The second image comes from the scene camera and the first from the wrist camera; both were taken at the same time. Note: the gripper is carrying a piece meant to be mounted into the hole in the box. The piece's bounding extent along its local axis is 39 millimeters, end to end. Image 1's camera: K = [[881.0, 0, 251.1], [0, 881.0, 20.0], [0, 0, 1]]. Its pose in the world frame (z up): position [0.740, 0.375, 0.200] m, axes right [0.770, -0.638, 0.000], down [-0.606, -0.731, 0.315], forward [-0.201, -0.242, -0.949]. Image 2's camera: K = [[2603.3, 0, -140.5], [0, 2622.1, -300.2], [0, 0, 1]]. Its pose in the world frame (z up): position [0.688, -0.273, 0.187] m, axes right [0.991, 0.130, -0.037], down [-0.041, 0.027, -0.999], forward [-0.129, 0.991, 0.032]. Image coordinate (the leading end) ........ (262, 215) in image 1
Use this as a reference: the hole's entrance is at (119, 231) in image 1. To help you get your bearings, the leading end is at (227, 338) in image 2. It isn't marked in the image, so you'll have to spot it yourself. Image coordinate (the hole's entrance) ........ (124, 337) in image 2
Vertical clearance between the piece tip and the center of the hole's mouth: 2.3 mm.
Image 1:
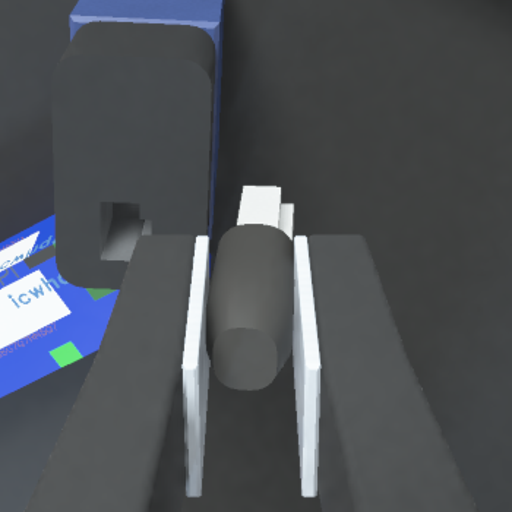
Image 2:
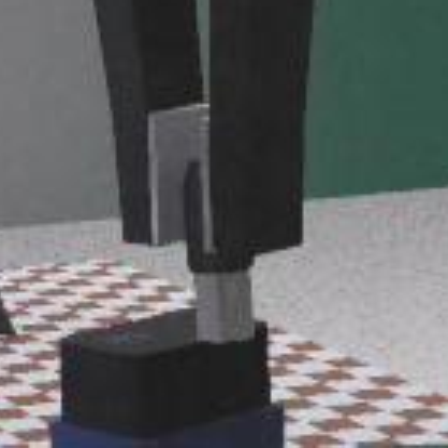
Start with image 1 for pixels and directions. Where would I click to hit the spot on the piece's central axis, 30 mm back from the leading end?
(249, 318)

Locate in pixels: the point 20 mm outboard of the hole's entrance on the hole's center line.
(102, 299)

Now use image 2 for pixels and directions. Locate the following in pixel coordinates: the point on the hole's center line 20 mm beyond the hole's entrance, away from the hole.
(120, 248)

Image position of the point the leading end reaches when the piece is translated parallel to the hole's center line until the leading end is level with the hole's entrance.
(227, 349)

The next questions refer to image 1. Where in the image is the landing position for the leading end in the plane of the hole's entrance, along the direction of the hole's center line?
(262, 208)

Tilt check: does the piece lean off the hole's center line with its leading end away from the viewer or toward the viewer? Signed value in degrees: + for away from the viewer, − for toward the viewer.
+1

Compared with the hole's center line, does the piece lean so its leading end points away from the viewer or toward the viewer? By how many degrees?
away, 1°

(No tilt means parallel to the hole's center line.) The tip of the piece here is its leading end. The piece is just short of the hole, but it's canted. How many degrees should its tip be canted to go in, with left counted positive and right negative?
+4°

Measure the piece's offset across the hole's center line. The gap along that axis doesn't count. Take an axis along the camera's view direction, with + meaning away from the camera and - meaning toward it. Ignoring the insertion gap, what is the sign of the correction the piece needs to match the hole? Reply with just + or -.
+

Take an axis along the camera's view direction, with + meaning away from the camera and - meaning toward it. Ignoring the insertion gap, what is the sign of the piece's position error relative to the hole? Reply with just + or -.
-

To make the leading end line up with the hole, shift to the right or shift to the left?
left

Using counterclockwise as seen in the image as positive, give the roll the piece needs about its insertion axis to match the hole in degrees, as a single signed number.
-3
